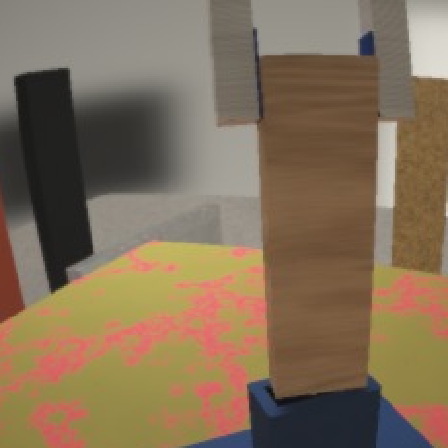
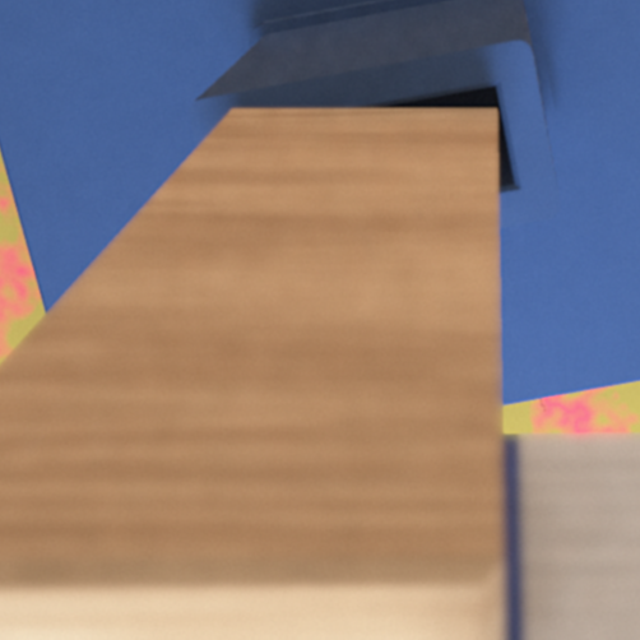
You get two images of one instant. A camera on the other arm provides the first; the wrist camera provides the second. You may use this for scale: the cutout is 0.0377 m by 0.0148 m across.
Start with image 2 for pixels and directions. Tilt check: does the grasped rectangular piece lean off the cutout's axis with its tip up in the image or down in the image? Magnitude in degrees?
0.0°
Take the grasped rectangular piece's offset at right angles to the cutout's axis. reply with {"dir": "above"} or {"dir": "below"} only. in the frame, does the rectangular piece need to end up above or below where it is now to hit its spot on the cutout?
{"dir": "below"}
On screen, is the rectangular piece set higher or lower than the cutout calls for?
higher
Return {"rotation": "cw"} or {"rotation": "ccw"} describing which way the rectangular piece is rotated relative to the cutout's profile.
{"rotation": "cw"}
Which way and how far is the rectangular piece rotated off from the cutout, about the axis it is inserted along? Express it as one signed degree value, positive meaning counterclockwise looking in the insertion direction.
-10.7°
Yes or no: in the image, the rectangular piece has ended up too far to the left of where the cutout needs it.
Yes
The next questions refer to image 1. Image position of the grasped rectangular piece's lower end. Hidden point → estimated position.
x=317, y=385
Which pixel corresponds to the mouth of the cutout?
x=314, y=385
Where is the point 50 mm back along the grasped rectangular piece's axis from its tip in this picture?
x=318, y=268
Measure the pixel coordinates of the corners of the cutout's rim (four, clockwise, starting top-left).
x=264, y=387, x=346, y=366, x=363, y=383, x=278, y=405
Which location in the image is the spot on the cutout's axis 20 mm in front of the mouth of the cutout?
x=314, y=341
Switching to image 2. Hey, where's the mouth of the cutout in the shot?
x=376, y=160
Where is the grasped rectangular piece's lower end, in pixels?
x=367, y=155
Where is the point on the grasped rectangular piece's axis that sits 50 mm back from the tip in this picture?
x=326, y=263
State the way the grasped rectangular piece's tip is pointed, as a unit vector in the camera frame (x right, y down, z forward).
[-0.02, -0.23, 0.97]
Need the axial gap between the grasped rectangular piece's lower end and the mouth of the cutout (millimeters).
0.2 mm
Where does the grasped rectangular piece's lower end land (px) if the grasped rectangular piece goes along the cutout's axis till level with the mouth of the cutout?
x=367, y=155
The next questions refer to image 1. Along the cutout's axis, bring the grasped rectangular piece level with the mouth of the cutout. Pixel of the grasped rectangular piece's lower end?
x=317, y=385
